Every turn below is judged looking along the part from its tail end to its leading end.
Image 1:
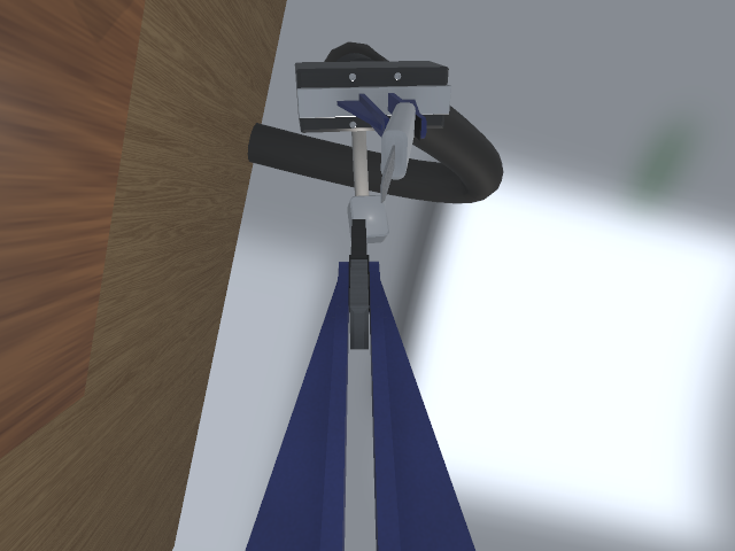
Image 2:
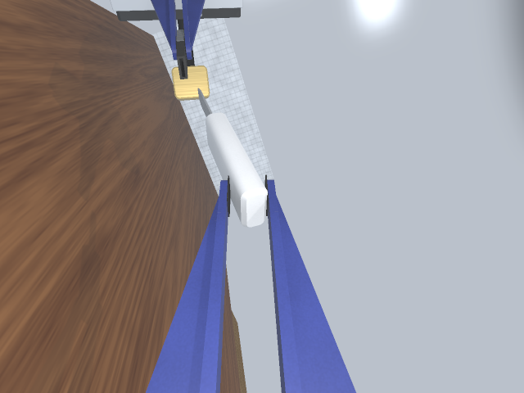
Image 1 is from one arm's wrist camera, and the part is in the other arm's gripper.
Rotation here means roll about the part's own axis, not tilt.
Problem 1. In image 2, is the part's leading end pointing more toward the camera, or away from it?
away
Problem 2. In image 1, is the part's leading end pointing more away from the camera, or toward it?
toward
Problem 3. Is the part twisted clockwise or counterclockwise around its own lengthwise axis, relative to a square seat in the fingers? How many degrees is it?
0°
